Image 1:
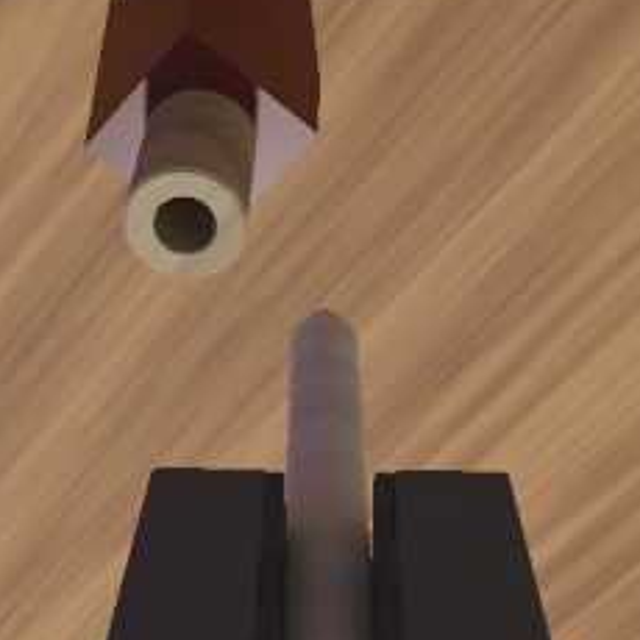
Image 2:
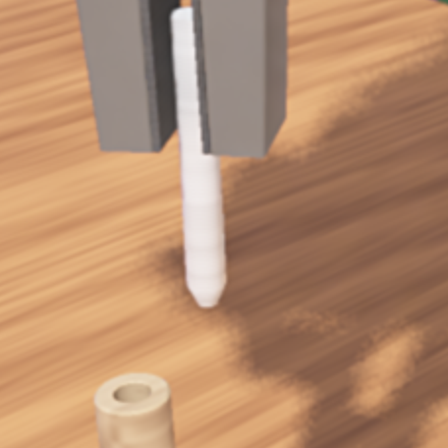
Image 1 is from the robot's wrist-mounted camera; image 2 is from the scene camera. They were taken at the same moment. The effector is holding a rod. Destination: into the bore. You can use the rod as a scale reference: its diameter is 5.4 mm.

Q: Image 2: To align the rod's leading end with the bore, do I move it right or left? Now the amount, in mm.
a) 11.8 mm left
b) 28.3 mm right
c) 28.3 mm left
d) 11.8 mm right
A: a
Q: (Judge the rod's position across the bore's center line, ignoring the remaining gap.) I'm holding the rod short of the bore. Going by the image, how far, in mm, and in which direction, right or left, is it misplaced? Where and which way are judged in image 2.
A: 11.8 mm, right
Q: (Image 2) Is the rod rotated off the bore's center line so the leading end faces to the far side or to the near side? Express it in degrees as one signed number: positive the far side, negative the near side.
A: 0
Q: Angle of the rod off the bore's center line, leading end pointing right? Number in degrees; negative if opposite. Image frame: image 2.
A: -1
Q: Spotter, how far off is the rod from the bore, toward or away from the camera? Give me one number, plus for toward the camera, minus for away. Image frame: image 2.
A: +4.2 mm
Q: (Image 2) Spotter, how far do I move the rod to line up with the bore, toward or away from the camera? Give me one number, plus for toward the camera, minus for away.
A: -4.2 mm
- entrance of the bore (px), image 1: [184, 225]
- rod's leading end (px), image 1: [324, 323]
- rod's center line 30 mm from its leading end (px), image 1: [327, 577]
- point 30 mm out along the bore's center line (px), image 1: [146, 424]
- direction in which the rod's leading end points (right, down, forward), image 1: [0.02, -0.52, 0.86]
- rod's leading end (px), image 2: [207, 302]
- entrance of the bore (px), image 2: [132, 391]
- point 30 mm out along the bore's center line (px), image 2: [113, 207]
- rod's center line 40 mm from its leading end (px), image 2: [192, 33]
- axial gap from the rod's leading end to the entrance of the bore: 15.8 mm
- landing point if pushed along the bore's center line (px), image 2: [214, 397]
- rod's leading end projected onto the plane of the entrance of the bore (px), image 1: [325, 228]
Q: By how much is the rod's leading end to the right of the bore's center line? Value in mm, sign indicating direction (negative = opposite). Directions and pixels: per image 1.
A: 12.4
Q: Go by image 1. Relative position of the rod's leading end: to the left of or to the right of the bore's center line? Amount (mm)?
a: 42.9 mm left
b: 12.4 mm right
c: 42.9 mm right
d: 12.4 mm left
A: b
